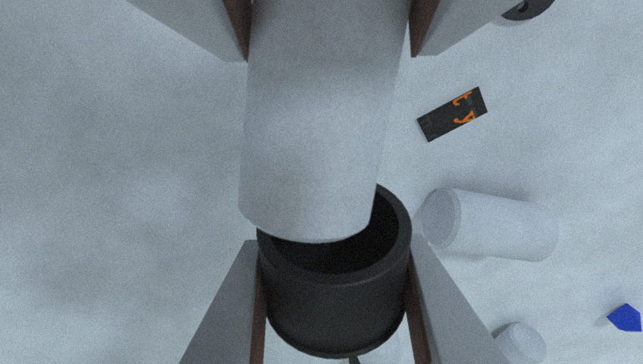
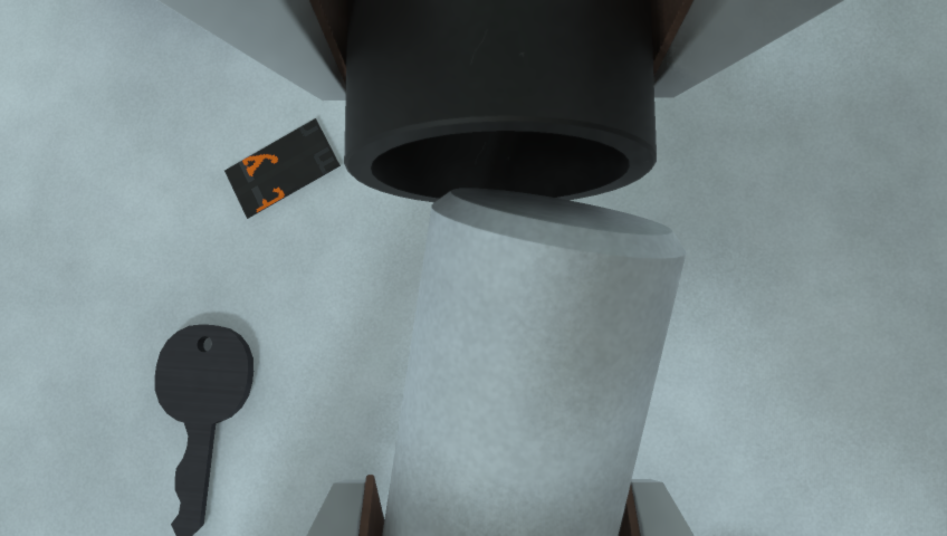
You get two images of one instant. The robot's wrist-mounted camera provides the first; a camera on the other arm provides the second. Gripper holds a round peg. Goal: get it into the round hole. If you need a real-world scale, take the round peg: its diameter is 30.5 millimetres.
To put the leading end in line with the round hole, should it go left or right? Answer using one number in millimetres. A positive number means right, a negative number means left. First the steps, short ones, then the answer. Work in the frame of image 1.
Leading end at (303, 214), round hole at (333, 221)
Gap along the axis ≈ 5.1 mm
Pushed straight in, it lands at (304, 229)
Its miss has a component of 29.6 px left
Scale that way ≈ 4.13 px/mm
Offset = 29.6 / 4.13 = 7.2 mm
Final answer: +7.2
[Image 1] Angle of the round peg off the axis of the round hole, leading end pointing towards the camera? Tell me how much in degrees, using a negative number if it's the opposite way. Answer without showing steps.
+20
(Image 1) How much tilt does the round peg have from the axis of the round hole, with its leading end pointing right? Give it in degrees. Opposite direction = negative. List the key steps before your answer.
Leading end at (303, 214)
30 mm back along its center line: (320, 85)
If it were straight, that would be at (294, 101)
The difference has a component of 26.2 px right
At about 5.04 px/mm, that's 26.2 / 5.04 = 5.2 mm
Its rear end leans asin(5.2 / 30) = 10° that way, so its leading end points left
Final answer: -10
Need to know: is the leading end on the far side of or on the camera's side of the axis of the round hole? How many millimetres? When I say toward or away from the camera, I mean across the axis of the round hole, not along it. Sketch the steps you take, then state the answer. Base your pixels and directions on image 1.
Image 1: leading end at (303, 214), round hole at (333, 221)
Image 2: leading end at (559, 209), round hole at (499, 173)
Let g be the gap along the axis, d the offset away from image 1's camera, and s the offset to the right in image 1
s ≈ -7.2 mm
In image 1 it looks 1.7 mm out along the axis: 0.7 g + 0.72 d + 0.03 s = 1.7
In image 2 it looks 4.4 mm out along the axis: 0.96 g + 0.27 d = 4.4
Solving: g = 5.3 mm, d = -2.5 mm
Final answer: camera's side, 2.5 mm
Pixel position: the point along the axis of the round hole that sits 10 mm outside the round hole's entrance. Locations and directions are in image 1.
(333, 191)
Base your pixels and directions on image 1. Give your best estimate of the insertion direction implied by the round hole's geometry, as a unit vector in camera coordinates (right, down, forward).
[0.03, 0.76, 0.65]
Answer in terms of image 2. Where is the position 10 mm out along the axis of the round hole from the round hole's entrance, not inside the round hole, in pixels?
(499, 252)
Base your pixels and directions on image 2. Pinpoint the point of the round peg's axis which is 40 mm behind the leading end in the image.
(502, 503)
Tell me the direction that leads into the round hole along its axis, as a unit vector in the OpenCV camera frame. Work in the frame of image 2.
[0.00, -0.99, 0.12]
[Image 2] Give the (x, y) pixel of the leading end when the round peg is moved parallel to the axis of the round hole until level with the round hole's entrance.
(558, 167)
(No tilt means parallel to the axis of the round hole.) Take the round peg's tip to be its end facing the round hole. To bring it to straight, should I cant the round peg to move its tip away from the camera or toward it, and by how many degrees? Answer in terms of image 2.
Tip away from the camera, 19°
